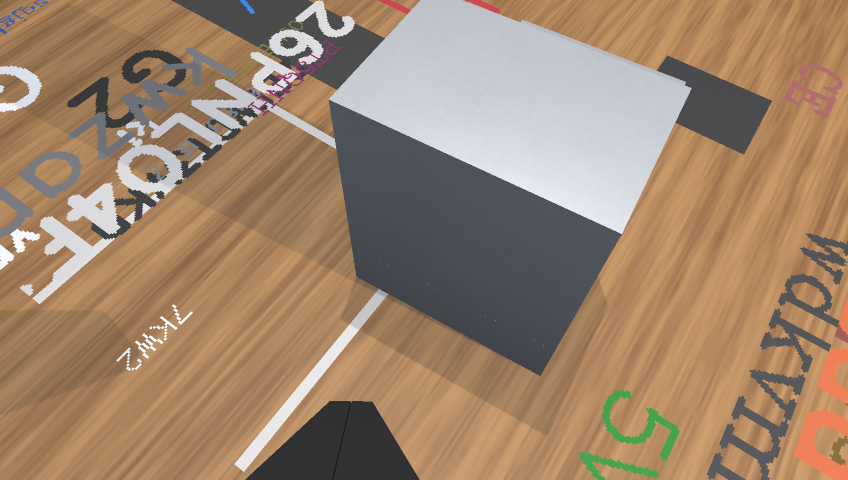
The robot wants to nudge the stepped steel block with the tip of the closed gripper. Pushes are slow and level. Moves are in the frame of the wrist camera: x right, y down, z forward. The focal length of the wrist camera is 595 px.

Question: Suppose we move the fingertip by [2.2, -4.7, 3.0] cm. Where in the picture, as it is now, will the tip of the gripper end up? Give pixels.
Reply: [466, 168]

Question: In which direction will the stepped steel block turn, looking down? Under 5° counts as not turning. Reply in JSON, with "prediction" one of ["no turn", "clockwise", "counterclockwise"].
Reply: {"prediction": "clockwise"}

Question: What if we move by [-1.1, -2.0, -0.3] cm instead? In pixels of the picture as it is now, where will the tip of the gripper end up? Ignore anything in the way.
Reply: [284, 308]

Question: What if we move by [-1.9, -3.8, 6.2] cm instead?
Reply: [310, 217]

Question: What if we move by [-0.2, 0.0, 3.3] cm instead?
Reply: [360, 378]

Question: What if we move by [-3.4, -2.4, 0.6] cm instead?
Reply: [168, 281]

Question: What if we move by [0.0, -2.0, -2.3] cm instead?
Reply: [331, 323]
